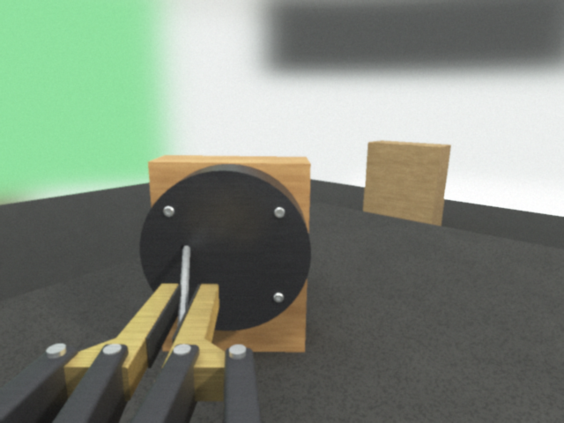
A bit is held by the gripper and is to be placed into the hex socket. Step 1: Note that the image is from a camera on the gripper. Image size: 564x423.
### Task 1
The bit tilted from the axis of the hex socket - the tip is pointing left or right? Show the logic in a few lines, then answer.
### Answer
Tip at (186, 248)
30 mm back along its center line: (184, 283)
If it were straight, that would be at (169, 273)
The difference has a component of 13.5 px right
At about 2.4 px/mm, that's 13.5 / 2.4 = 5.6 mm
Its back end leans asin(5.6 / 30) = 11° that way, so its tip points left
Answer: Left
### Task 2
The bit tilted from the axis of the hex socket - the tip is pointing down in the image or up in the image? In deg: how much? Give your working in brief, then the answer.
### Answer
Tip at (186, 248)
30 mm back along its center line: (184, 283)
If it were straight, that would be at (169, 273)
The difference has a component of 10.9 px down in the image
At about 2.21 px/mm, that's 10.9 / 2.21 = 4.9 mm
Its back end leans asin(4.9 / 30) = 9° that way, so its tip points up in the image
Answer: 9 degrees up
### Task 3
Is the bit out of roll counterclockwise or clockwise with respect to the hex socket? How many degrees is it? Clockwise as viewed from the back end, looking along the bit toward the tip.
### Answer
Hard to tell from this view: somewhere between 16 degrees clockwise and 22 degrees counterclockwise. I'd look again from closer, or from another side.
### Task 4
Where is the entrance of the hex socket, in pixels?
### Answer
(183, 248)
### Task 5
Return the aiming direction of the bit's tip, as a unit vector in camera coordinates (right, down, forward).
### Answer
[-0.20, -0.41, 0.89]
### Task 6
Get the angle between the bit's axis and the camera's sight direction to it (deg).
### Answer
30
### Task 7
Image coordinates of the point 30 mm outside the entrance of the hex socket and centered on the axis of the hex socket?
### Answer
(166, 273)
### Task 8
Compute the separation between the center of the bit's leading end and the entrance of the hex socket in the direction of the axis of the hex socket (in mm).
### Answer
2.0
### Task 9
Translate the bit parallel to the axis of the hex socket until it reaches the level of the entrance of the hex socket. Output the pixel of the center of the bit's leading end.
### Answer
(187, 246)
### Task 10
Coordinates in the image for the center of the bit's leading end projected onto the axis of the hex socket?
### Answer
(182, 249)
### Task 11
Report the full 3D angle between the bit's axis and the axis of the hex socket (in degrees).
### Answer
14
